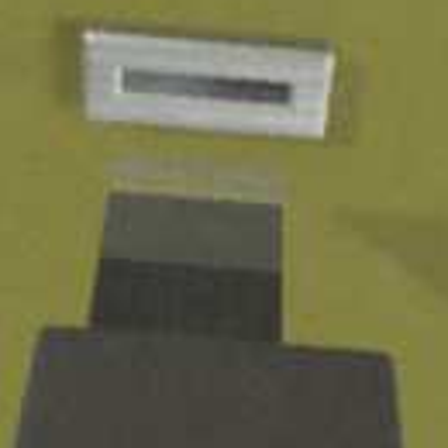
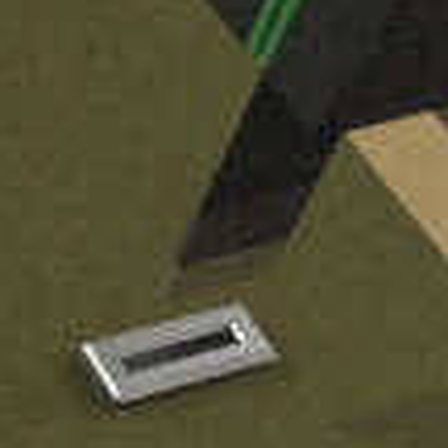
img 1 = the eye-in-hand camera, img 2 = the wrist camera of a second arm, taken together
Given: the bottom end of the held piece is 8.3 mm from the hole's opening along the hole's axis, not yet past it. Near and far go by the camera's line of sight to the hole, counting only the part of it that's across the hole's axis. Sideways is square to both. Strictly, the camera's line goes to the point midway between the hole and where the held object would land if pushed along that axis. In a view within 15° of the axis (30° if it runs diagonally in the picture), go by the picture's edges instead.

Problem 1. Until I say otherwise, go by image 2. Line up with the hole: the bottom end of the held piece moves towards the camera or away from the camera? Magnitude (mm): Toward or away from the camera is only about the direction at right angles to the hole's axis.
0.0 mm

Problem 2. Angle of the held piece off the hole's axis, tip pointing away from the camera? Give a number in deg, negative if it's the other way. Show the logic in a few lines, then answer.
If it were straight, the held piece would be seen about 44° from end-on
It's seen about 44° from end-on
Its back end leans 44 - 44 = 0°
Answer: 0
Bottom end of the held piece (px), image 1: [199, 163]
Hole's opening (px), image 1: [205, 90]
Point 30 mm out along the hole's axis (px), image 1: [177, 417]
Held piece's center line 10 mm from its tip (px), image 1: [190, 267]
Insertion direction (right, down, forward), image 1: [0.03, -0.58, 0.82]
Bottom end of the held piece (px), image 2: [214, 283]
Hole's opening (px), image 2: [181, 347]
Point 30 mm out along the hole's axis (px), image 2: [317, 77]
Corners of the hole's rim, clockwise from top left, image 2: [120, 355], [231, 325], [241, 339], [130, 370]
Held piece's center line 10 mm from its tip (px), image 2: [258, 195]
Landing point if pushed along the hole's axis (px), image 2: [181, 347]
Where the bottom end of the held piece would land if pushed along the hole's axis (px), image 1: [205, 90]
